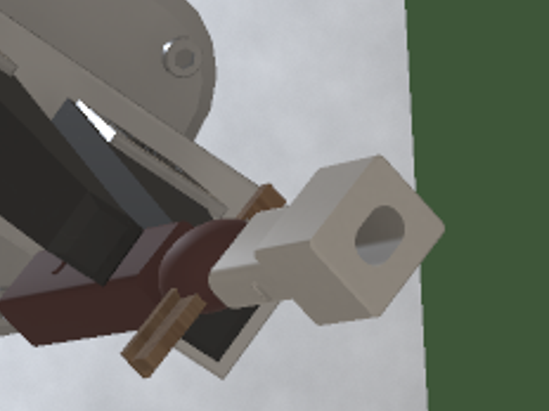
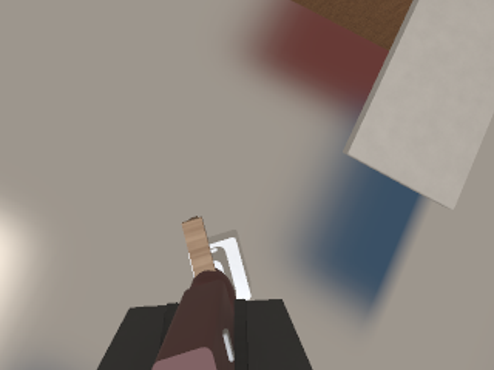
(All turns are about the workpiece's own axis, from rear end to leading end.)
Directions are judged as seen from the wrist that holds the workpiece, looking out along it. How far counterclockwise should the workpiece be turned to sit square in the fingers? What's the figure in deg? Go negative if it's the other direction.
-13
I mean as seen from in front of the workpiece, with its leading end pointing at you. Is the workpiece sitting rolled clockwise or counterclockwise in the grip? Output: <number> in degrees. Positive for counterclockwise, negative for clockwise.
-13
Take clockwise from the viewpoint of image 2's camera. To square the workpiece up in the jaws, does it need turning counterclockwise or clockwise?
Clockwise
